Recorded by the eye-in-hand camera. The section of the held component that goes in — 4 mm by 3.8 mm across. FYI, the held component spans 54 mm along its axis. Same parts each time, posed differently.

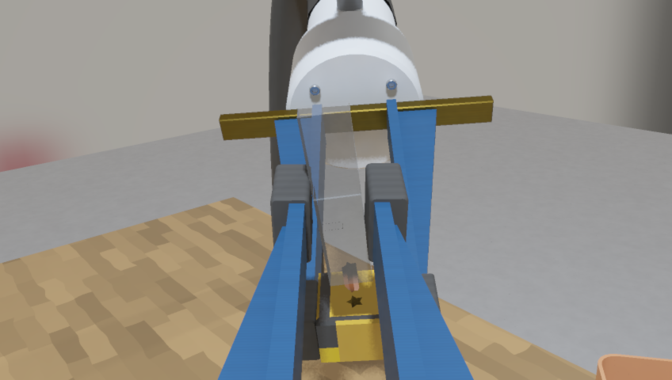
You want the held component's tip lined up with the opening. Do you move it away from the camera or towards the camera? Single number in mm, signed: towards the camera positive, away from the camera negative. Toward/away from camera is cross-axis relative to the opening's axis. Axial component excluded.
-6
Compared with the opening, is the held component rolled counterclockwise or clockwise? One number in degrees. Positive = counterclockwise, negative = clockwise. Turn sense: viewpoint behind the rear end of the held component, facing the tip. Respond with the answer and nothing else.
1.5
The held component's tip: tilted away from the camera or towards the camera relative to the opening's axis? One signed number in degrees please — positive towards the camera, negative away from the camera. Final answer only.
0.0
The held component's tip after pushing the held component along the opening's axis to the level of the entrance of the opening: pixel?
[355, 316]
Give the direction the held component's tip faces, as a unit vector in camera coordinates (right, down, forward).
[0.14, 0.82, 0.55]

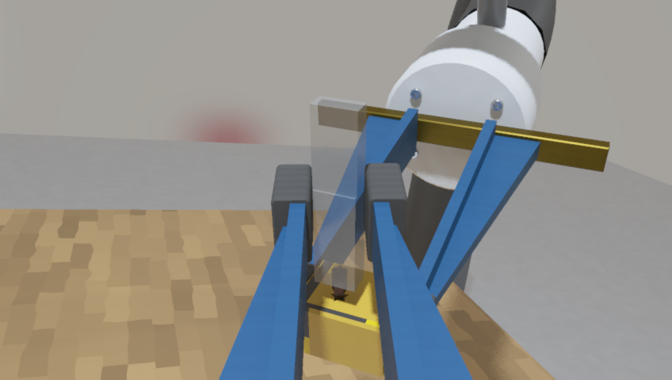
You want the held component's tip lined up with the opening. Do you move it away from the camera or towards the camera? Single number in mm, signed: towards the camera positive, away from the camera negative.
0
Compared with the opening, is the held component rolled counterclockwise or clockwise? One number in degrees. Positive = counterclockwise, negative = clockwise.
0.0
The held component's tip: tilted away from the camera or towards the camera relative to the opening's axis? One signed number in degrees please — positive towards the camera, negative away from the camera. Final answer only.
0.0
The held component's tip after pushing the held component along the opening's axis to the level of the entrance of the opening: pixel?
[339, 296]
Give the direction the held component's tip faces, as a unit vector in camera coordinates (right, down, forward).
[0.01, 0.87, 0.50]

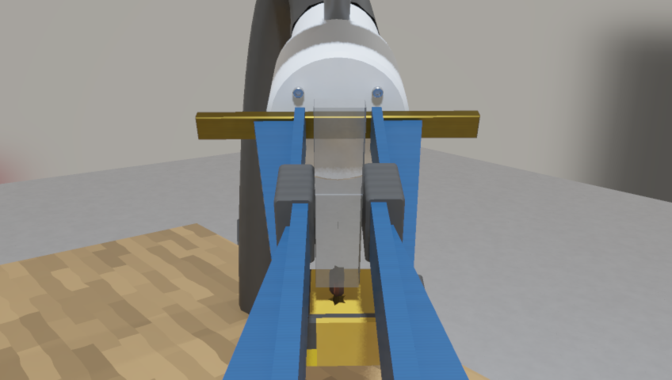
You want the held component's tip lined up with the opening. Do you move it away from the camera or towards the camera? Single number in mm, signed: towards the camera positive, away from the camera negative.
1
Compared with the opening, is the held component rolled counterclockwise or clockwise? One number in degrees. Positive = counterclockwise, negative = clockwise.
0.0
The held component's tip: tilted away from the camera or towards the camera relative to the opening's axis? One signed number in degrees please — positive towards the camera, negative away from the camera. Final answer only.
0.1
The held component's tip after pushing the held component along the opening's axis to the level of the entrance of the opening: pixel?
[337, 295]
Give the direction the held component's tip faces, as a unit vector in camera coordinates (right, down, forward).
[-0.01, 0.87, 0.49]

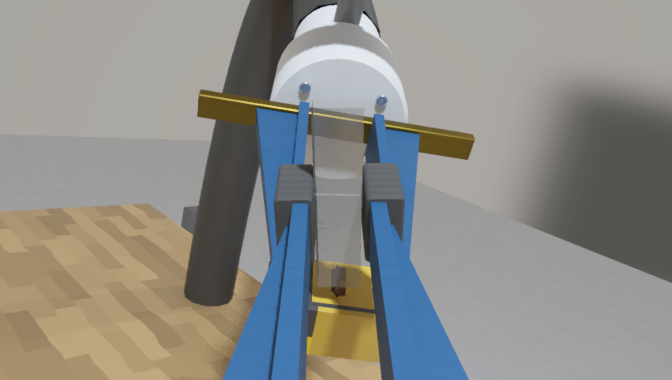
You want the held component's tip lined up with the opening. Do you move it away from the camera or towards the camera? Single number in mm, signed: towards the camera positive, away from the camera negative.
-2
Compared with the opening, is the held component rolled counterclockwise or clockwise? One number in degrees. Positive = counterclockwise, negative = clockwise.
-3.3
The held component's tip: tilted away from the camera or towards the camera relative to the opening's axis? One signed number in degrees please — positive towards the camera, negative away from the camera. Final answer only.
-2.5
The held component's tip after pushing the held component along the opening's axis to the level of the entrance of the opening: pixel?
[338, 295]
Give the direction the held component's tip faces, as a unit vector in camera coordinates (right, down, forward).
[0.01, 0.87, 0.50]

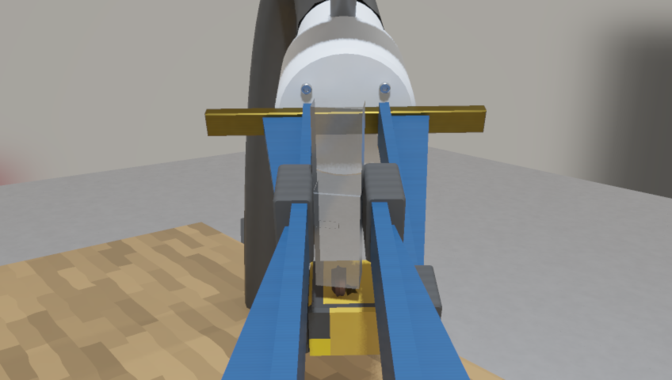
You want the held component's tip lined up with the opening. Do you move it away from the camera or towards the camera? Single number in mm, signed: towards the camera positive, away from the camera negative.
-2
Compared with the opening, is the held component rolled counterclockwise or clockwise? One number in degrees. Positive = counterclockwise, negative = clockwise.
-9.6
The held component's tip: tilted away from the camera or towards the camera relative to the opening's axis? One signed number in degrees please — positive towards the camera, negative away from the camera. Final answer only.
0.0
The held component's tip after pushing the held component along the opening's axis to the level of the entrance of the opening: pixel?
[339, 294]
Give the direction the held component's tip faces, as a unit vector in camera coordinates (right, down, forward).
[0.01, 0.87, 0.50]

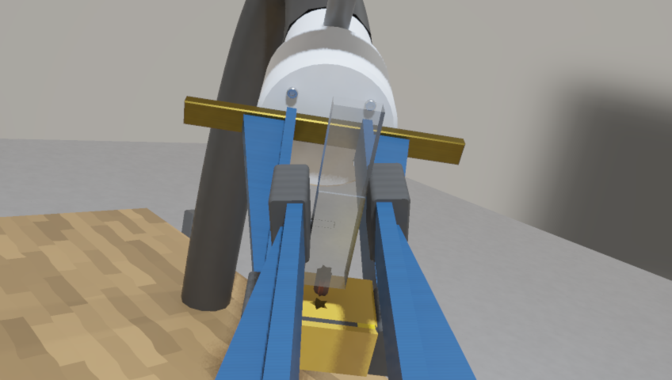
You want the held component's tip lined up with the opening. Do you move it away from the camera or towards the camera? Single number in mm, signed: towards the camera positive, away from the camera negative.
2
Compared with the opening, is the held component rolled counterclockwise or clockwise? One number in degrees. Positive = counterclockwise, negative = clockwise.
0.8
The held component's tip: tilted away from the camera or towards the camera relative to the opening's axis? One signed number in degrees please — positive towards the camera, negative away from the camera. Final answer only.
0.0
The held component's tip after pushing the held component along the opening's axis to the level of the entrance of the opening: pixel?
[319, 298]
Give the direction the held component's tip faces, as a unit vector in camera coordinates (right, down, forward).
[-0.17, 0.86, 0.47]
